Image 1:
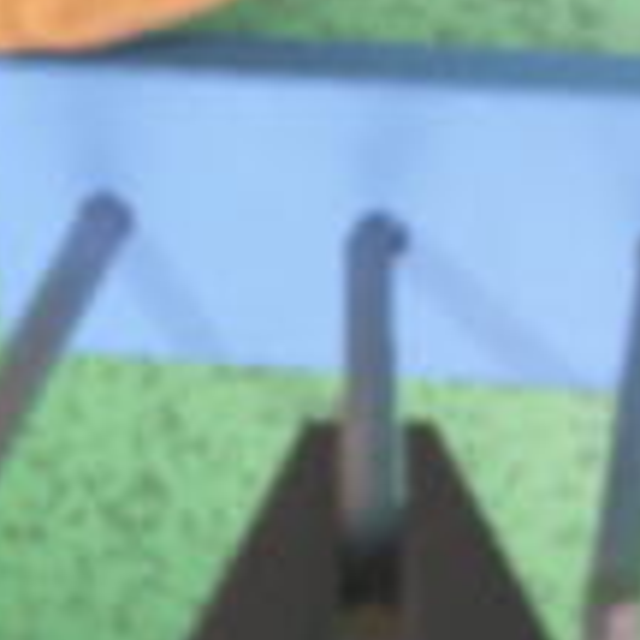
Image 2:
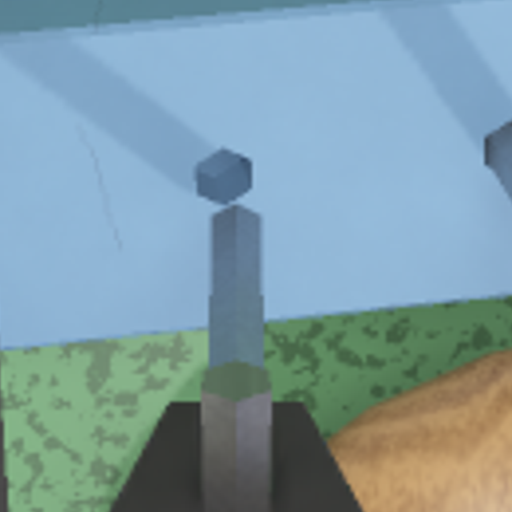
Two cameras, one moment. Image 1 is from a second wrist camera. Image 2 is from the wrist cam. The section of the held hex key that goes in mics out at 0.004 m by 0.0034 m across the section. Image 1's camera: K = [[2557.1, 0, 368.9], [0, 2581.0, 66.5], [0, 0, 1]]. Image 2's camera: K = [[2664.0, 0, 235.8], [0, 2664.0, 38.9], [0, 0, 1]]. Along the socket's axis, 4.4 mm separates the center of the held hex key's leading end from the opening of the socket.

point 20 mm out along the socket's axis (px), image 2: (277, 313)
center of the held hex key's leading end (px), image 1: (369, 244)
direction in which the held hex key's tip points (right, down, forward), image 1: [0.00, -0.41, 0.91]
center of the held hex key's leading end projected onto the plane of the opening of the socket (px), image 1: (379, 215)
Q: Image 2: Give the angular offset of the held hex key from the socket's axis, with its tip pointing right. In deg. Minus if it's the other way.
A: 10
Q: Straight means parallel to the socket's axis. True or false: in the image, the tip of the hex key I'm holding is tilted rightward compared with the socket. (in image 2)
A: True
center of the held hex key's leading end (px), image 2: (236, 226)
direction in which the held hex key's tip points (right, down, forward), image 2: [0.00, -0.41, 0.91]
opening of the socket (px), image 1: (381, 235)
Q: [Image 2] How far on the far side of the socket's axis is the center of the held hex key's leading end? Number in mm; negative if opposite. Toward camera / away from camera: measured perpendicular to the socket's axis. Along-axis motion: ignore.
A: 2
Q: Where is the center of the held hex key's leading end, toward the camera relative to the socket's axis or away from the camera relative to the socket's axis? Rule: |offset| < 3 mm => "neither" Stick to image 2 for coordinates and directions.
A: neither
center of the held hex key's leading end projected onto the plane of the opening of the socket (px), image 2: (225, 198)
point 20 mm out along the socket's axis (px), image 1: (330, 381)
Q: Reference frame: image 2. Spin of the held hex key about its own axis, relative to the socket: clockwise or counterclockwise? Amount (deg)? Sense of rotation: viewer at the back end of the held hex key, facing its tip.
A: clockwise, 1°
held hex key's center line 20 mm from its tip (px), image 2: (236, 379)
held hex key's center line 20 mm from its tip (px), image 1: (369, 392)
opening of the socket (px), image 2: (223, 177)
